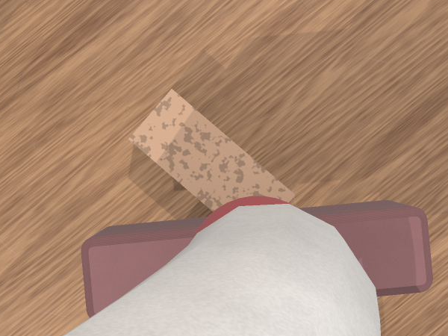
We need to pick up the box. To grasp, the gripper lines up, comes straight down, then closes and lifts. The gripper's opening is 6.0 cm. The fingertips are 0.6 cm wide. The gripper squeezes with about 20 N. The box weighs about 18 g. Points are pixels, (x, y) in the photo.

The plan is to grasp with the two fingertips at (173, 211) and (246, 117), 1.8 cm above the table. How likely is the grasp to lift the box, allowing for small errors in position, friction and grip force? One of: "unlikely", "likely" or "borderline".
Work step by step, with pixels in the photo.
Way in: clear.
The fingers overlap it by 0.9 cm from their tips.
Width at the pads: 3.2 cm
Once gripped, the pads press on it head-on.
Weight: about 18 g
Center of mass: (212, 166), 0.2 cm horizontally from the middle of where it's gripped
The pads can hold that.
Answer: likely
